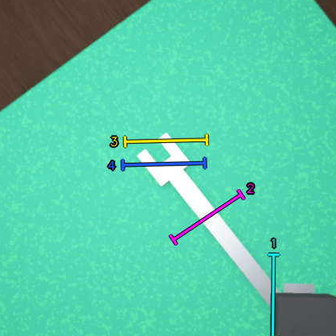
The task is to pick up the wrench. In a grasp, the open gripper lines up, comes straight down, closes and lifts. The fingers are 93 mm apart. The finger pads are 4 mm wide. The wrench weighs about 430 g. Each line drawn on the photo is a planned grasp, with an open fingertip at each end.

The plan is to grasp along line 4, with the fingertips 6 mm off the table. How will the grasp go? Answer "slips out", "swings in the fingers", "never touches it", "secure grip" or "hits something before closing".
swings in the fingers
